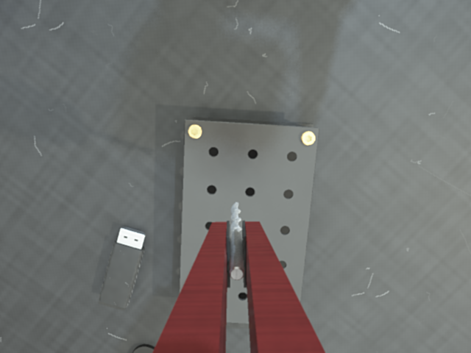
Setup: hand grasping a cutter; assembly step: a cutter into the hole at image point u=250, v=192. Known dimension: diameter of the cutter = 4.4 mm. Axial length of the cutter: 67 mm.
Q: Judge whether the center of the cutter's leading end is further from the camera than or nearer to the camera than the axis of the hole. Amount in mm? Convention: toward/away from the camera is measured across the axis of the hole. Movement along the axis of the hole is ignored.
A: Nearer, 2.1 mm
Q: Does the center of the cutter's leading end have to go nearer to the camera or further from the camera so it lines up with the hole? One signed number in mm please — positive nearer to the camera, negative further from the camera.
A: -2.1
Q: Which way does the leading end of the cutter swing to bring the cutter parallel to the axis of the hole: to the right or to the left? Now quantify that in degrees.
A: 0.0°
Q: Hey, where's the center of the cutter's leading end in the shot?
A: (235, 206)
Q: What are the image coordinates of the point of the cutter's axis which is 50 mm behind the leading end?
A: (236, 250)
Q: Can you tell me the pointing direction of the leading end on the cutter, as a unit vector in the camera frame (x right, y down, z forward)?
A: [-0.01, -0.23, 0.97]
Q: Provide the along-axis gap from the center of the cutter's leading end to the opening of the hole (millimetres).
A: 29.3 mm
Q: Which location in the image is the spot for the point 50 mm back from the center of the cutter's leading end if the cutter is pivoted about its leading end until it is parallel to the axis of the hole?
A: (236, 250)
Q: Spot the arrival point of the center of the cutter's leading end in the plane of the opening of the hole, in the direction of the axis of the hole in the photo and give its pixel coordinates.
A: (235, 189)
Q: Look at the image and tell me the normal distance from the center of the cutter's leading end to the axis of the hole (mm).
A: 7.9 mm
